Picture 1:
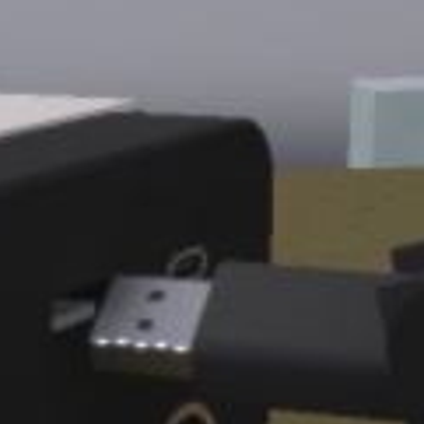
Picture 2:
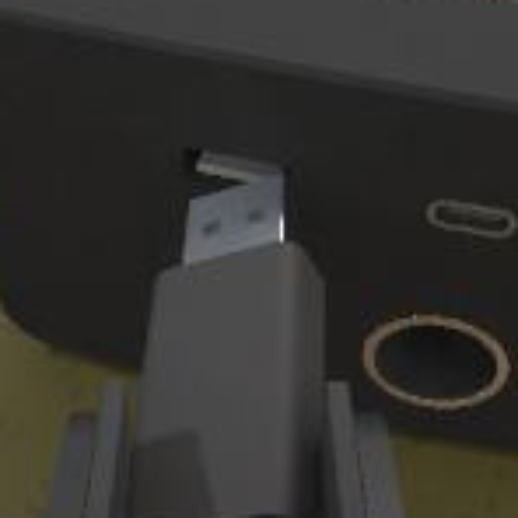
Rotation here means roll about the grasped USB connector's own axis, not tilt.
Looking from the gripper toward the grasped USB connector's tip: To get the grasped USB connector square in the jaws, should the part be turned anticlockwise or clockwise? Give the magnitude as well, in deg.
26° clockwise

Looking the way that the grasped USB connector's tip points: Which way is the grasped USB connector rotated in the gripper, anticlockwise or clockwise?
Anticlockwise

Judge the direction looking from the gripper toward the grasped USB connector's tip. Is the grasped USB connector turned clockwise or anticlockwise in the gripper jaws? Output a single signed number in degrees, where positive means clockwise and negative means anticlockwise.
-26

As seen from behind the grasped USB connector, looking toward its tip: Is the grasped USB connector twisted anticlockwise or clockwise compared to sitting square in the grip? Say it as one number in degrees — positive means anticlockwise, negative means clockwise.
+26
